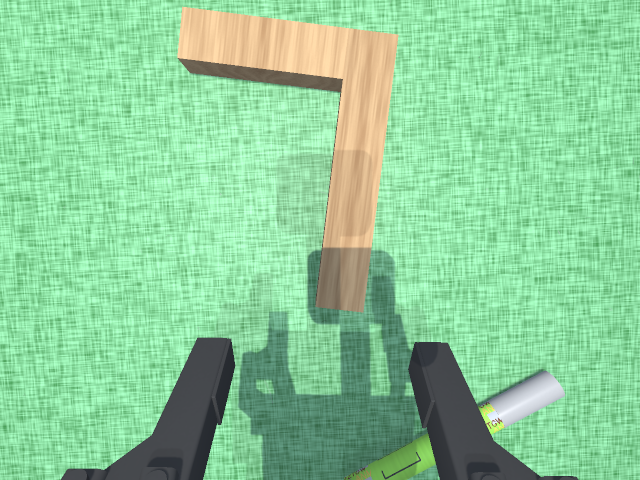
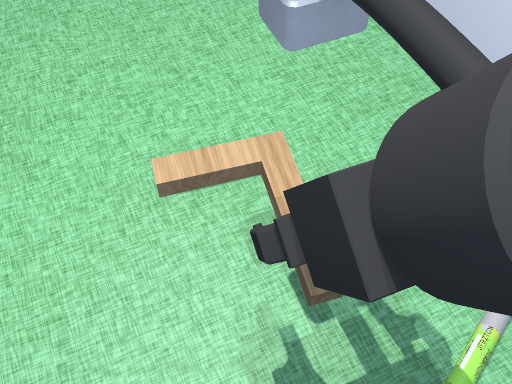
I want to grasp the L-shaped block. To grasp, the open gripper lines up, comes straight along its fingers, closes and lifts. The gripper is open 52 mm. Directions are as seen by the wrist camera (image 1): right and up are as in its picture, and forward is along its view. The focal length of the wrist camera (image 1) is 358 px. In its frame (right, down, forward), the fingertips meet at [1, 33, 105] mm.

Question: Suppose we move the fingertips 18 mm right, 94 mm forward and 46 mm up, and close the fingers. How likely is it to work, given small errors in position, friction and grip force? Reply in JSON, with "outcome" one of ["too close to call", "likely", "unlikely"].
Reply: {"outcome": "too close to call"}

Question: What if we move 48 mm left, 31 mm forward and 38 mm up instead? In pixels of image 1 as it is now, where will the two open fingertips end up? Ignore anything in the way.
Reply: [126, 225] and [263, 228]

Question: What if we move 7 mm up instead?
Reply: [233, 329] and [411, 332]
